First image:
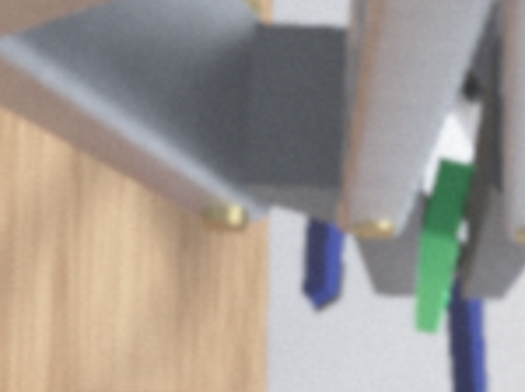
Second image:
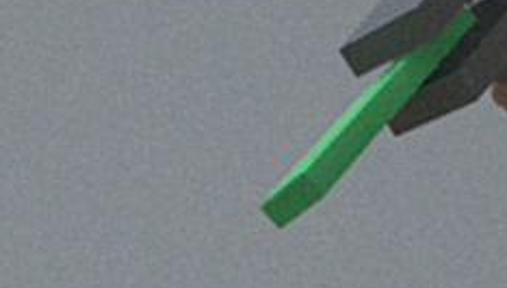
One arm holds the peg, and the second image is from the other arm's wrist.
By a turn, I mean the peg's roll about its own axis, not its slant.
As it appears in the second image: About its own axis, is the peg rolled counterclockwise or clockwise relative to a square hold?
counterclockwise
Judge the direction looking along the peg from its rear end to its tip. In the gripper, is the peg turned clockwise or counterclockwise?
clockwise
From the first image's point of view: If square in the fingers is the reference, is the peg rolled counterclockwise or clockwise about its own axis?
clockwise
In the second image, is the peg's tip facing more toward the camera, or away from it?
toward
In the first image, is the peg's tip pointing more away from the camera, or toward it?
away
